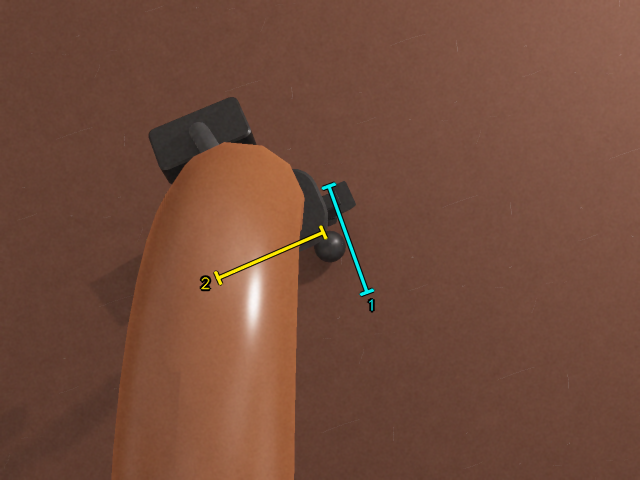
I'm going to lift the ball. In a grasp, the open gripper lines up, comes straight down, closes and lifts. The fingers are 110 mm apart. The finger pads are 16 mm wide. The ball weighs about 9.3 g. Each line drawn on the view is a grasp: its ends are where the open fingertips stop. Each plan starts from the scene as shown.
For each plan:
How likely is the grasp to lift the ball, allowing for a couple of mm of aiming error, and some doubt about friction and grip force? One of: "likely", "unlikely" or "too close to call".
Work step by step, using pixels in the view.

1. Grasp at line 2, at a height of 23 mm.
Open fingertips: [218, 278] and [323, 232]
Way in: a finger hits the ball at [328, 239].
Answer: unlikely

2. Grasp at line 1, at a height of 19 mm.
Open fingertips: [328, 186] and [366, 292]
Way in: clear.
The fingers overlap it by 7 mm from their tips.
They meet a corner or a slope.
That's too steep for friction to hold.
Answer: unlikely
